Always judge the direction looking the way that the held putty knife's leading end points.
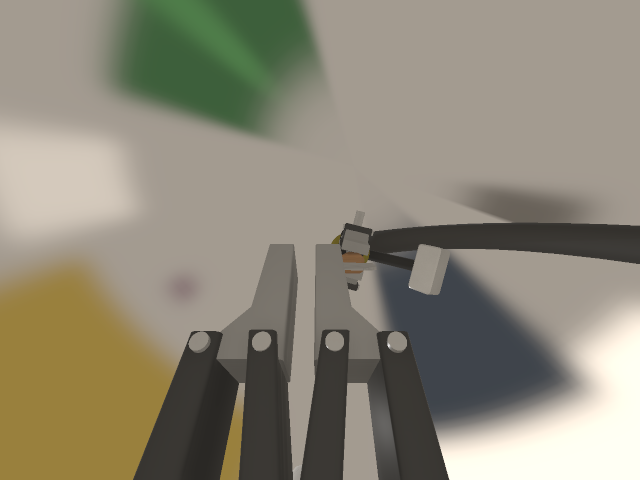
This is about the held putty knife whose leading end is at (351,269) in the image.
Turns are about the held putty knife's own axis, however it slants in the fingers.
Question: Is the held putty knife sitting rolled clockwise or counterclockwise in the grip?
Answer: Clockwise
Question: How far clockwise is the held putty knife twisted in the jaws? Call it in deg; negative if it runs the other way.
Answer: +14
